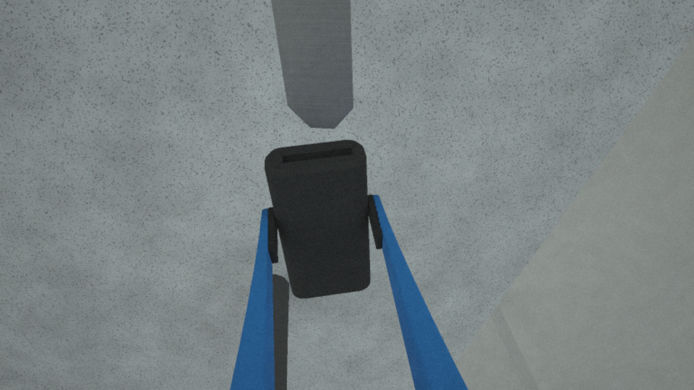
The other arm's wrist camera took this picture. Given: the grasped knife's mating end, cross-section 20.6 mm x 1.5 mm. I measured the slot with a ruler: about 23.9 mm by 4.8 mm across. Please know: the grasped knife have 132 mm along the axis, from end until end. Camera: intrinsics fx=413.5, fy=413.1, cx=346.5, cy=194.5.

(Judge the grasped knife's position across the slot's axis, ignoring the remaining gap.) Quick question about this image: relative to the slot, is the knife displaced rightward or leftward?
It's displaced rightward.
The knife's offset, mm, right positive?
3 mm
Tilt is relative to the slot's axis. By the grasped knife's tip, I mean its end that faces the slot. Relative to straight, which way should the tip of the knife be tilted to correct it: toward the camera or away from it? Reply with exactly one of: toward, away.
toward
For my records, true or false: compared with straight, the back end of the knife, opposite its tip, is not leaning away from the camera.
True
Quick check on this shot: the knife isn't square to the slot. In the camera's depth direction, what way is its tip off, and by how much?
Away from the camera, 5°
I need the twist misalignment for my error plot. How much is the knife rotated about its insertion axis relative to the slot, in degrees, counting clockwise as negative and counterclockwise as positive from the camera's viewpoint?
-16°
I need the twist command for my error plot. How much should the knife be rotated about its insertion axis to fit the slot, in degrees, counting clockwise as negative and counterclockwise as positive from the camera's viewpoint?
16°
